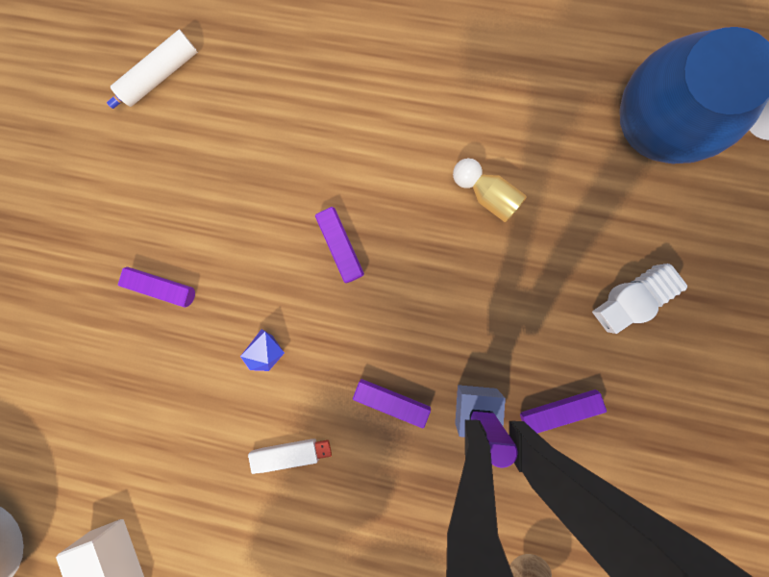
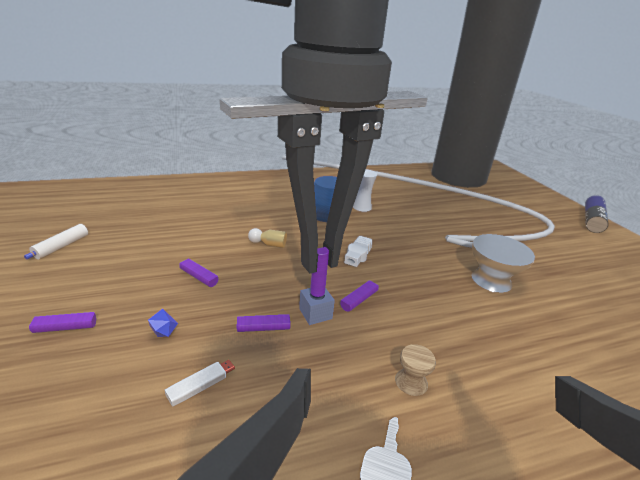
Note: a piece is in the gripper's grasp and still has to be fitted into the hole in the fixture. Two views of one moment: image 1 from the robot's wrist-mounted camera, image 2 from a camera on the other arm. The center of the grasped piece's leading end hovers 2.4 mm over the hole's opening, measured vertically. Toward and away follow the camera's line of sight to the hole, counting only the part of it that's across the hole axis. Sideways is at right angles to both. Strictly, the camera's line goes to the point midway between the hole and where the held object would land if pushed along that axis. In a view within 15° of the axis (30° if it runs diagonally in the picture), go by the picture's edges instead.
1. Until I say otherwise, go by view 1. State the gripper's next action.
It's lined up and straight, so slide it straight in.
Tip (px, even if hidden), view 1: (483, 419)
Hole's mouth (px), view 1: (482, 417)
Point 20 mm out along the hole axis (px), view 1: (490, 433)
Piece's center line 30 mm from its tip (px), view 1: (497, 444)
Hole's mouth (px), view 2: (317, 295)
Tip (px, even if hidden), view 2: (317, 292)
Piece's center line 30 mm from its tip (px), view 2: (320, 258)
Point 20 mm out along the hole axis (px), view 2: (319, 273)
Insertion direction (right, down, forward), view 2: [-0.07, 0.85, 0.52]
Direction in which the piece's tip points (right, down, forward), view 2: [-0.07, 0.85, 0.52]
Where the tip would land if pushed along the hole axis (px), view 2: (317, 295)
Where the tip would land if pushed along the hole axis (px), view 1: (482, 417)

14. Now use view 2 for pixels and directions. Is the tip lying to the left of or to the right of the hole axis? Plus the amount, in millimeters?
Right, 0.1 mm

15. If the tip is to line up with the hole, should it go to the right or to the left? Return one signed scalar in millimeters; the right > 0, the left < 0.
-0.1
